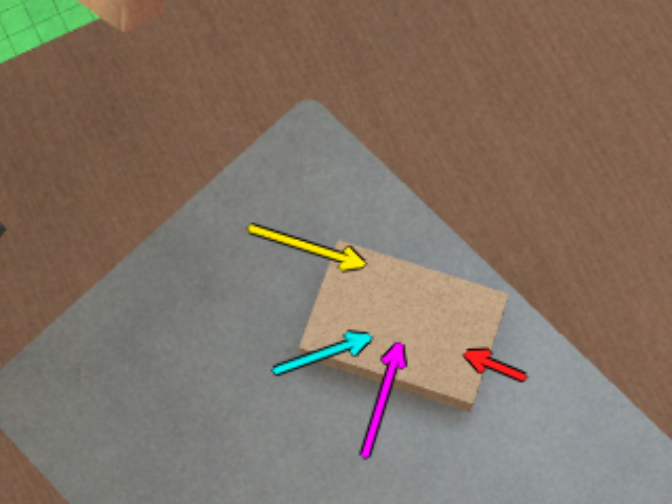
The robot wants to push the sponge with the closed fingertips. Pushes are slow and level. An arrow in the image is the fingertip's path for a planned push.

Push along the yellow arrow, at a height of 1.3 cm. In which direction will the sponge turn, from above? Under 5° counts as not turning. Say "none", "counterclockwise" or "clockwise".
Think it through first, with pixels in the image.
The push goes from (251, 228) to (361, 263).
In the image, it goes mostly right.
The center of mass is at (404, 326).
The push's line passes above the center of mass.
Pushing right, above the center of mass, turns it clockwise.
Answer: clockwise
